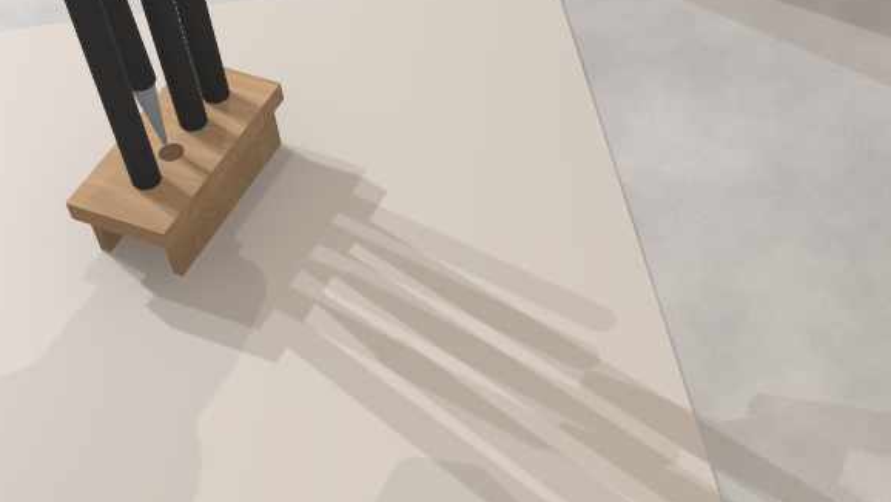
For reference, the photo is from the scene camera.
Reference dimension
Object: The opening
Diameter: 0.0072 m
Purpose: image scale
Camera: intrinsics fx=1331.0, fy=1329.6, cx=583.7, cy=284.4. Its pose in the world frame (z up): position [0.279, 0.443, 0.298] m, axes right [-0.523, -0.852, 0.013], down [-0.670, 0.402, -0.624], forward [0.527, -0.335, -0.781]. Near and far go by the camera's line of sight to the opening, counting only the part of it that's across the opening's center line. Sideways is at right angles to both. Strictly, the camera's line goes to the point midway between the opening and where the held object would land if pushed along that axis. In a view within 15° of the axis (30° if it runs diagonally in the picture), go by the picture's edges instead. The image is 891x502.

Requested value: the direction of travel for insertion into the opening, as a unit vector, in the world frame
[0.00, 0.00, -1.00]
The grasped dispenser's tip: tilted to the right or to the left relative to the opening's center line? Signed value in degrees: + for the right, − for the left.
2
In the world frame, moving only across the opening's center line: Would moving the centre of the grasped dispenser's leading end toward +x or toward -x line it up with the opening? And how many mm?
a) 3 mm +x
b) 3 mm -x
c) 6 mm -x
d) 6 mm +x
b
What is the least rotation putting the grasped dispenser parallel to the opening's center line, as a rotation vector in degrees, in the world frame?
[2, -1, 0]
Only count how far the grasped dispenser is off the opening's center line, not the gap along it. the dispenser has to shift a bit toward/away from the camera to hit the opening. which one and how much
toward, 2 mm
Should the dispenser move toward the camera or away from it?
toward
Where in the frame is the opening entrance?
(171, 152)
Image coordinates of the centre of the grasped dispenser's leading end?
(165, 143)
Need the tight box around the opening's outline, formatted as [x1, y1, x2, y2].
[158, 143, 184, 161]
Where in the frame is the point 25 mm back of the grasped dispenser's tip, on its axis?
(140, 78)
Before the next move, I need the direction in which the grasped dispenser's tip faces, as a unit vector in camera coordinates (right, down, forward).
[0.02, 0.62, 0.78]
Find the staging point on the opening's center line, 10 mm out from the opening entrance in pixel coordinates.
(163, 127)
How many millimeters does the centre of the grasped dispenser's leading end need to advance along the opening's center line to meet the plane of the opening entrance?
2 mm
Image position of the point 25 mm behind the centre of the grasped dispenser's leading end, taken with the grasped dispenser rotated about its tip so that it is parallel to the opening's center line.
(143, 78)
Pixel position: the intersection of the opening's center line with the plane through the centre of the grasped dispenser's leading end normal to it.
(170, 148)
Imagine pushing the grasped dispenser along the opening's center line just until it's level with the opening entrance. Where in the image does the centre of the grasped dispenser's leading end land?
(166, 147)
